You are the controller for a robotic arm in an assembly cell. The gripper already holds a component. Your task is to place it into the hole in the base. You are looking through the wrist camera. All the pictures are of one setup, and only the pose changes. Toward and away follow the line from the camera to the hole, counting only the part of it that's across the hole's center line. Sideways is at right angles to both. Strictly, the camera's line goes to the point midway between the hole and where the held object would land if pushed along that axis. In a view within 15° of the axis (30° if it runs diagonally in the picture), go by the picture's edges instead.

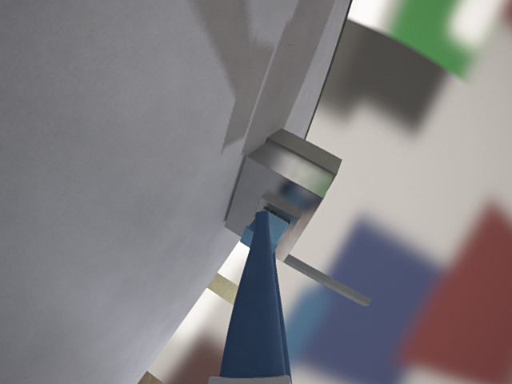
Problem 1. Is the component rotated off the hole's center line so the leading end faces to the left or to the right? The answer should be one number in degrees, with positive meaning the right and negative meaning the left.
0
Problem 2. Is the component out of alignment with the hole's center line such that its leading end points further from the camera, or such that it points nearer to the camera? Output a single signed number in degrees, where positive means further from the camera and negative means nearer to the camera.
0
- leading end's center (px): (272, 222)
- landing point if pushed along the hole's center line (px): (274, 220)
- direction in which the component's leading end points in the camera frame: [0.43, -0.45, 0.78]
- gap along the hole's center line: 2.9 mm

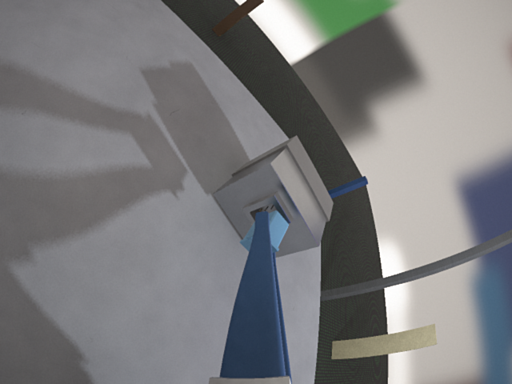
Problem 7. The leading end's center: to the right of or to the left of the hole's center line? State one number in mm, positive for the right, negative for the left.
+6.1
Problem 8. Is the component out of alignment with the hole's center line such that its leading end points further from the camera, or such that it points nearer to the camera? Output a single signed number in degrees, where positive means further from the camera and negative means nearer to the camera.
-10
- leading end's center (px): (272, 221)
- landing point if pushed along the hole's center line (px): (274, 217)
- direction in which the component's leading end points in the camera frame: [0.42, -0.57, 0.70]
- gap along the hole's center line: 5.6 mm

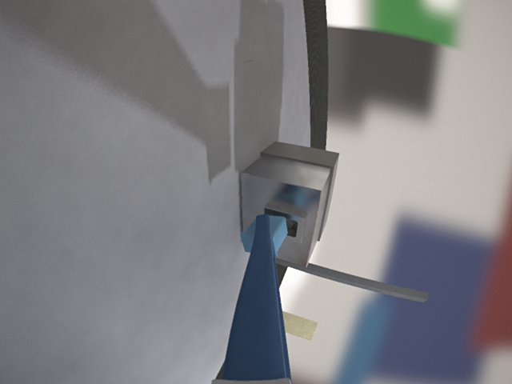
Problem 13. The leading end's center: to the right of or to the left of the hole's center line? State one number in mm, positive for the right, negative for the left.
-6.7
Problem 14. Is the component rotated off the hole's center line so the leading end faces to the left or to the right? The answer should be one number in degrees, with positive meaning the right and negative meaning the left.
0
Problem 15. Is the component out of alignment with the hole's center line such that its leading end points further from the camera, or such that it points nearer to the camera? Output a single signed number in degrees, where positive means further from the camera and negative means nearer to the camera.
0
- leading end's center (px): (272, 224)
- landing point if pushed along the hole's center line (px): (275, 220)
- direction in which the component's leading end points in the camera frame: [0.43, -0.45, 0.78]
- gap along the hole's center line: 4.9 mm

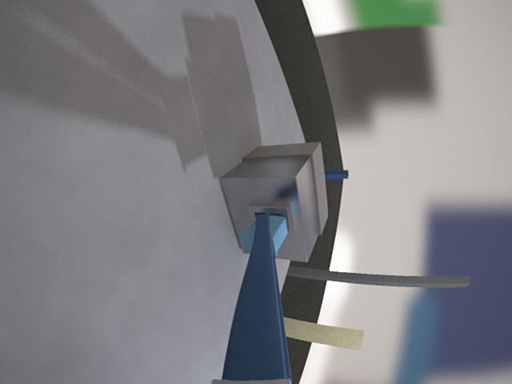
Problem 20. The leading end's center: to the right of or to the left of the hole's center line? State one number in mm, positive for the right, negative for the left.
+2.7
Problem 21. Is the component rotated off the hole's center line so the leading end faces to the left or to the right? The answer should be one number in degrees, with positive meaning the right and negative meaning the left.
0
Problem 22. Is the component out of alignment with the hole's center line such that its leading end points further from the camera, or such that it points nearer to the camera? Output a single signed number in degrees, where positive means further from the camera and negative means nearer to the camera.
0
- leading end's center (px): (272, 224)
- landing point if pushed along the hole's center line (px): (273, 223)
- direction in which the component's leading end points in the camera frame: [0.43, -0.45, 0.78]
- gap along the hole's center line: 1.1 mm

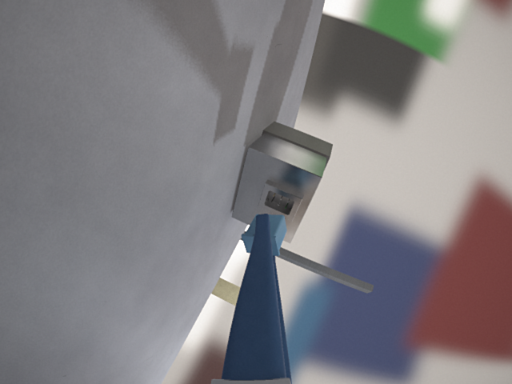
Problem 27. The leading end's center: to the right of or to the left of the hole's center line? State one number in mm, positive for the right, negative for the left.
+1.7
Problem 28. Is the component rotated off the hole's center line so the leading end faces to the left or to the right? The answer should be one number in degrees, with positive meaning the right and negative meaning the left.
-1
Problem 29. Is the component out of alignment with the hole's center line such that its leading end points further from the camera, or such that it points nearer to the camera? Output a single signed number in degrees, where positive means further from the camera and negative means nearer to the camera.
-1
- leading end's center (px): (271, 222)
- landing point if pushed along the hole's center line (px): (280, 205)
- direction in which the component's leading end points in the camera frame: [0.34, -0.51, 0.79]
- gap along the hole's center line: 22.8 mm

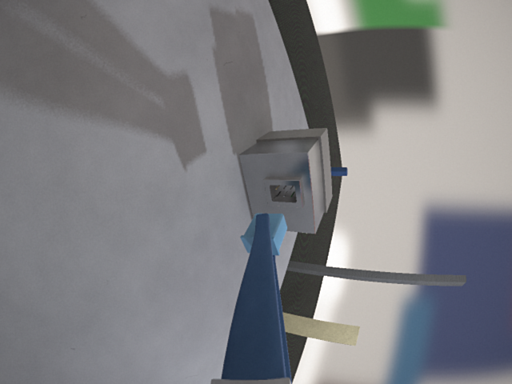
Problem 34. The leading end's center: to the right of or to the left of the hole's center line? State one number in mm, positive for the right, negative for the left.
+4.8
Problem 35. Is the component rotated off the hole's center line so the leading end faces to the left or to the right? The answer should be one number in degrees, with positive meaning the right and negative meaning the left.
-8
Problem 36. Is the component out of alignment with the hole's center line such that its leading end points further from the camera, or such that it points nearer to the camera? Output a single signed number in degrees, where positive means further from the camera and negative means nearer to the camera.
-5
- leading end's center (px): (271, 221)
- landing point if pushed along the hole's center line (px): (286, 200)
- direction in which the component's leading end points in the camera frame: [0.35, -0.58, 0.73]
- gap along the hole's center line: 30.3 mm

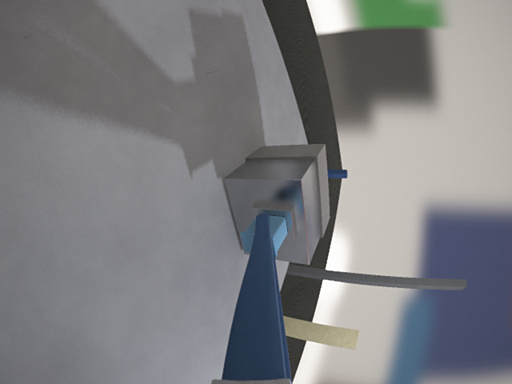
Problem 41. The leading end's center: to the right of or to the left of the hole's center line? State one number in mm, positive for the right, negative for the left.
0.0
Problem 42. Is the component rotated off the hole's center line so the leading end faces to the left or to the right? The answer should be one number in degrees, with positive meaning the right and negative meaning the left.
0
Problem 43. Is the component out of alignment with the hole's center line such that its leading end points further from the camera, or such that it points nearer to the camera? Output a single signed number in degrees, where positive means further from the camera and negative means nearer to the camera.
0
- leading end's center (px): (272, 224)
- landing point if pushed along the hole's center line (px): (272, 224)
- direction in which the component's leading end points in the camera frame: [0.43, -0.45, 0.78]
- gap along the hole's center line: 0.2 mm

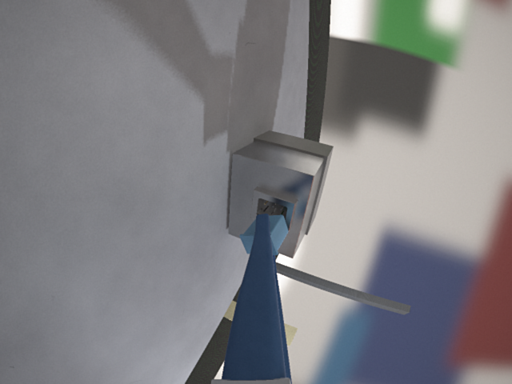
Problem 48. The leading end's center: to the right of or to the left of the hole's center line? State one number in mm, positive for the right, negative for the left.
+5.9
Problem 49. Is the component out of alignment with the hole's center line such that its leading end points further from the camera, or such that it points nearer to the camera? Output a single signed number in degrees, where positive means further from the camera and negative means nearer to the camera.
-3
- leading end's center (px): (272, 224)
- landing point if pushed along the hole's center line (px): (273, 222)
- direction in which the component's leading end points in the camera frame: [0.43, -0.45, 0.78]
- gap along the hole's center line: 1.7 mm
